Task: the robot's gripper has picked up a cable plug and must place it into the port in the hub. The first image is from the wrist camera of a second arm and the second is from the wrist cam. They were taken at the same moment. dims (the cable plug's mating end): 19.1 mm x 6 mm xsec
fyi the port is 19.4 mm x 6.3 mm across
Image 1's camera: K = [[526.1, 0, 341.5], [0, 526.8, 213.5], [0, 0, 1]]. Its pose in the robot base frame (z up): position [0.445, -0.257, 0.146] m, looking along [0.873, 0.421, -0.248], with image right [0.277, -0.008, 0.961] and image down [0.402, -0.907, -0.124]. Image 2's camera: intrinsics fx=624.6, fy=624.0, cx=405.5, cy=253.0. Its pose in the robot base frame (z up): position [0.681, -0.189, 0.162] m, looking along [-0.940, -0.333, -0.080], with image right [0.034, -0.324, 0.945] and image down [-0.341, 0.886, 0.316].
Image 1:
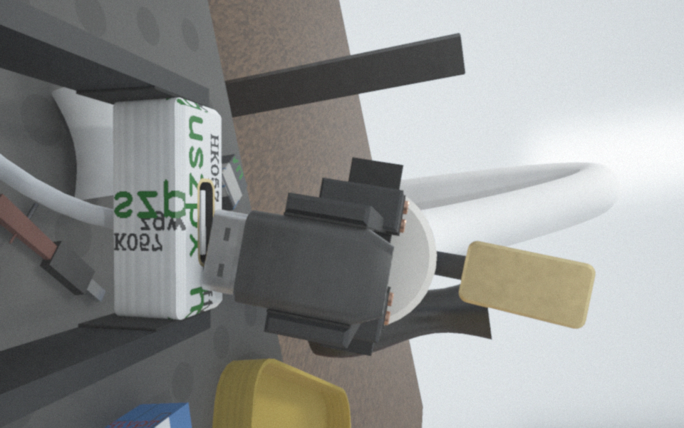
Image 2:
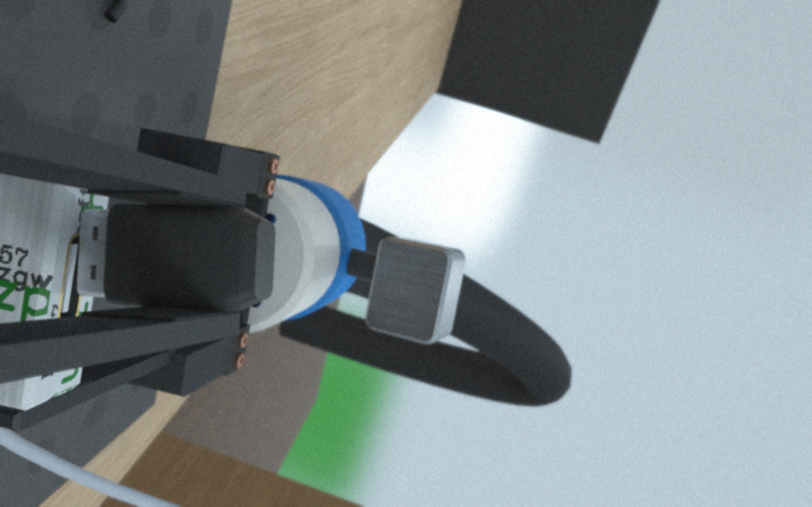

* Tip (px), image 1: [211, 249]
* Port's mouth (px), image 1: [206, 222]
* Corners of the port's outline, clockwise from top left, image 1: [199, 181], [212, 182], [213, 261], [199, 264]
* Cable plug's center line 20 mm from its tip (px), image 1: [293, 263]
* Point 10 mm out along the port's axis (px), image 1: [244, 222]
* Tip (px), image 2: [87, 252]
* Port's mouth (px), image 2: [73, 278]
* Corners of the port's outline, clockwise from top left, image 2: [71, 236], [88, 235], [75, 319], [58, 324]
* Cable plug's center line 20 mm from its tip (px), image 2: [168, 256]
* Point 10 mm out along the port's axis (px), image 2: [116, 287]
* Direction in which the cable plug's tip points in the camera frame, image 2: [-0.98, -0.04, 0.22]
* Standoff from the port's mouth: 1.9 mm
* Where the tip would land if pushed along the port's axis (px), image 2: [79, 251]
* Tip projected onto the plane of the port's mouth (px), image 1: [204, 248]
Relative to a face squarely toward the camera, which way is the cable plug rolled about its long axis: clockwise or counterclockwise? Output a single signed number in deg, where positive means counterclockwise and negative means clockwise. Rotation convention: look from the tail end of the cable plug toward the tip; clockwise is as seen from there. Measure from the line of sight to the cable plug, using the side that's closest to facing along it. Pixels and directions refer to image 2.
0
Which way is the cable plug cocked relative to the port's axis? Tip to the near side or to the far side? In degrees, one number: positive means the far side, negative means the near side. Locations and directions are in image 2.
+10
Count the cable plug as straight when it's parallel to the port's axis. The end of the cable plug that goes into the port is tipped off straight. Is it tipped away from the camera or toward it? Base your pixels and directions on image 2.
away
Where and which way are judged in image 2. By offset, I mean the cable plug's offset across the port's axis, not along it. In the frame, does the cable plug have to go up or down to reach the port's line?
It has to go down in the frame.
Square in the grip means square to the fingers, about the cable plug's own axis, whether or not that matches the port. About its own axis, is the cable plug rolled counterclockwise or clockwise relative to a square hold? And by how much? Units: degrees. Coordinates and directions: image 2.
0°
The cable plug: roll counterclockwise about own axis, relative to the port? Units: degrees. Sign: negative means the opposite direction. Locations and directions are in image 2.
-4
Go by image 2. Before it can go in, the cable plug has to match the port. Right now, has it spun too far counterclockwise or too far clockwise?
clockwise
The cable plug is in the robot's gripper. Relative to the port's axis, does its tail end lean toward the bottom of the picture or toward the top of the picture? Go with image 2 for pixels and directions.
Up
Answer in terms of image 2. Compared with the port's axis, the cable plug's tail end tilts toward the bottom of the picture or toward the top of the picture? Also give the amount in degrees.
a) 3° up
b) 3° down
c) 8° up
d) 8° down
c
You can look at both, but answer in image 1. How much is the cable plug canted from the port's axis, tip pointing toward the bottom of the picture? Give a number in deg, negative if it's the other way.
-9
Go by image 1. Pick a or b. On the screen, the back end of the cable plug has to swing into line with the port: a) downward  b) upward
b
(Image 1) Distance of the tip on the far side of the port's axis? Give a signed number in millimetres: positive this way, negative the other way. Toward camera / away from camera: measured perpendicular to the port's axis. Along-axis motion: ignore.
-0.4
